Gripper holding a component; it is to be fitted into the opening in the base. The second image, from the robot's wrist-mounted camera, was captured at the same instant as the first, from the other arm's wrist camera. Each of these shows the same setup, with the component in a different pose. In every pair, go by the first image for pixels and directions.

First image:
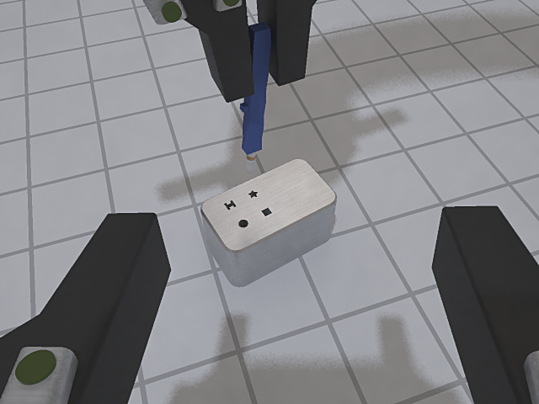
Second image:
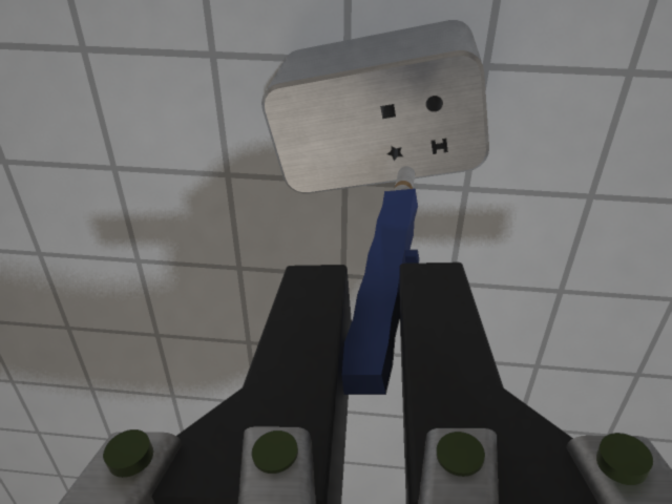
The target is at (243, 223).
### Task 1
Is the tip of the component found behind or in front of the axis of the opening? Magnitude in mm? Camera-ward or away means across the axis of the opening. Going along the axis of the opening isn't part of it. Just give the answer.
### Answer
behind, 8 mm
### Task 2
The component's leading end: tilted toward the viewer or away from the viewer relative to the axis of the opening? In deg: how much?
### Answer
toward, 1°
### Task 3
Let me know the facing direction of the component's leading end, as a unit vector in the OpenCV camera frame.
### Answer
[-0.08, 0.63, 0.77]
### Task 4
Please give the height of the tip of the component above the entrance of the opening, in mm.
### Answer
23 mm

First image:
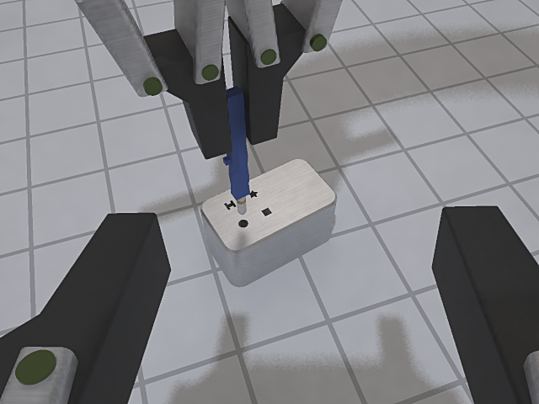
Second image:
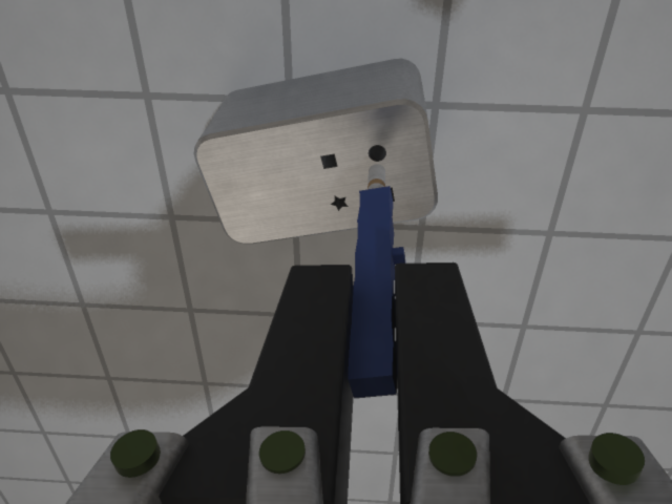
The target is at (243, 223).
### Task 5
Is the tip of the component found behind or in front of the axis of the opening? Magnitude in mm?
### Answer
0 mm
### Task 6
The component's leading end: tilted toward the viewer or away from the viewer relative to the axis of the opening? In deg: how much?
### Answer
0°
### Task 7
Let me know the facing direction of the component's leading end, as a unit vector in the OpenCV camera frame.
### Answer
[0.01, 0.61, 0.79]
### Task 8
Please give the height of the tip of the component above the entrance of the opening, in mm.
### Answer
7 mm

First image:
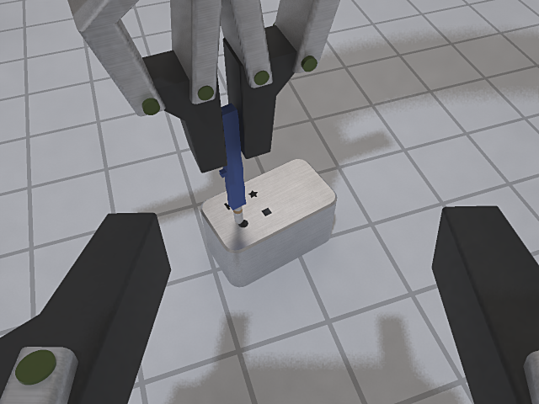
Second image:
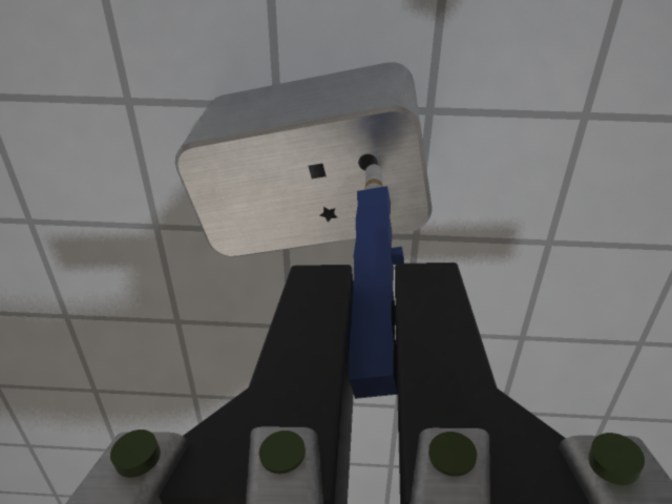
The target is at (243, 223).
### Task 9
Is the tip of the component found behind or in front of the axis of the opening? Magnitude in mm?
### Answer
behind, 1 mm
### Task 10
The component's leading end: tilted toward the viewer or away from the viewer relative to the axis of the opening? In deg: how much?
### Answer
0°
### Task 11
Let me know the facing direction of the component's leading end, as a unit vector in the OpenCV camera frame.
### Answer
[0.02, 0.61, 0.79]
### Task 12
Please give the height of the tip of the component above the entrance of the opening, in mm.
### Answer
0 mm

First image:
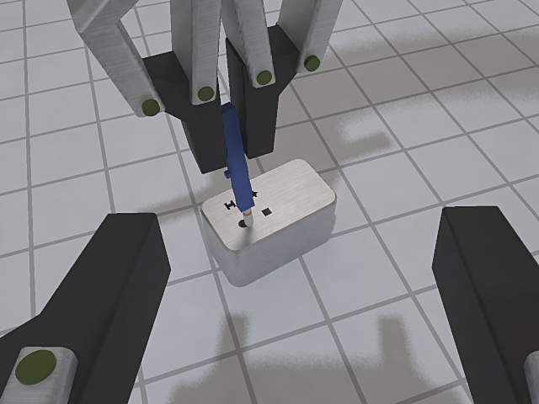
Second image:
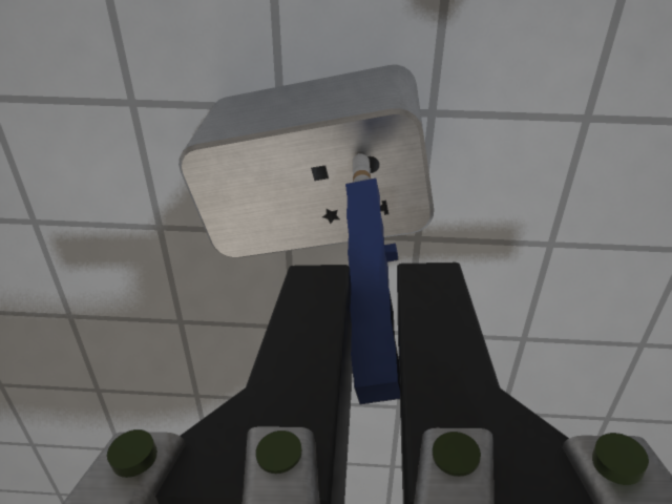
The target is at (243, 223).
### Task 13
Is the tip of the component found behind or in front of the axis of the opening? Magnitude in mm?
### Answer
in front, 1 mm
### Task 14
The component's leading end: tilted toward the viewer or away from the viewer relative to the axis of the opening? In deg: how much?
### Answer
toward, 2°
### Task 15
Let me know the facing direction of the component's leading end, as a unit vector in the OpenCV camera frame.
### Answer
[0.10, 0.64, 0.77]
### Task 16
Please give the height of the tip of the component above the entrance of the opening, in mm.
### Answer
1 mm

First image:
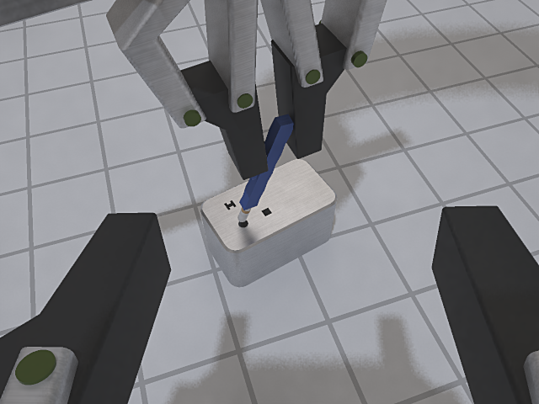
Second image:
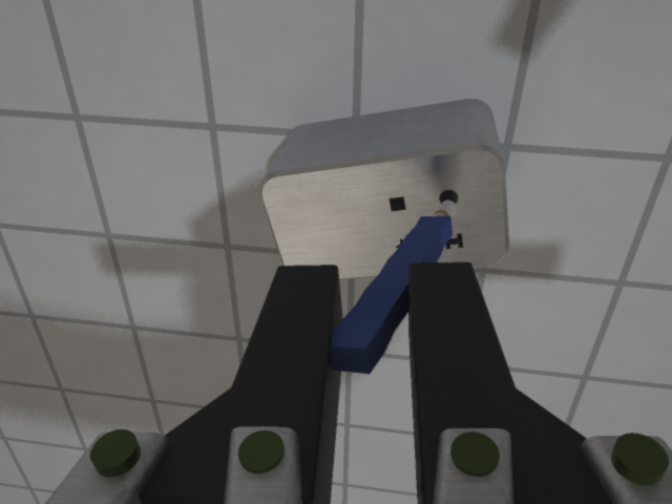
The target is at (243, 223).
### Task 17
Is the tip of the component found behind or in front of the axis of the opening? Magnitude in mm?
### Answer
behind, 1 mm
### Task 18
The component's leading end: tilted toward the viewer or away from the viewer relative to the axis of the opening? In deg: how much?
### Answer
away, 5°
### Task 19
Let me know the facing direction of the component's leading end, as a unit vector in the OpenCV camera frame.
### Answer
[-0.27, 0.55, 0.79]
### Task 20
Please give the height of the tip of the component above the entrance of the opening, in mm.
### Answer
0 mm
